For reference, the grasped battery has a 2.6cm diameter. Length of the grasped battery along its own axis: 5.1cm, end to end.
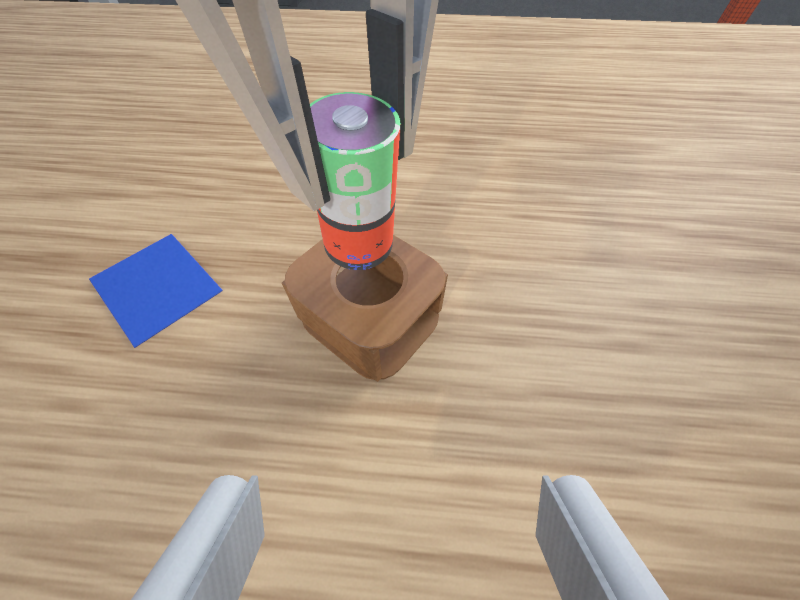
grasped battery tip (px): (358, 242)
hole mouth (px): (369, 275)
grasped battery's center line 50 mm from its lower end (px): (350, 119)
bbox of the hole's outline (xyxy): [335, 250, 403, 304]
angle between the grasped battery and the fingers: 6°
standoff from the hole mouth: 16.9 mm
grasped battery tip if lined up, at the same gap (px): (366, 248)
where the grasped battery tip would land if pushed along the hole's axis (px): (362, 270)
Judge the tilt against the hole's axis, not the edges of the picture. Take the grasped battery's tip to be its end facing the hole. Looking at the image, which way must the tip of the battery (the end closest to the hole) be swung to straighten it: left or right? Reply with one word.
right
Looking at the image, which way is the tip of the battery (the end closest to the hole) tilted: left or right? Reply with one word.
left
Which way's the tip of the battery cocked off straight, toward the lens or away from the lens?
Away
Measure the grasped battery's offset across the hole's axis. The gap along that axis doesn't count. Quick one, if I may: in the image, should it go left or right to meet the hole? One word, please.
right
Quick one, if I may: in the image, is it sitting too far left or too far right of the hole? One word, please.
left
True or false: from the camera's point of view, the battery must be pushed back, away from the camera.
False
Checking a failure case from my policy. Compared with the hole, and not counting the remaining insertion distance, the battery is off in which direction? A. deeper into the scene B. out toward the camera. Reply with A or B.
A
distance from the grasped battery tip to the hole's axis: 4.4 mm
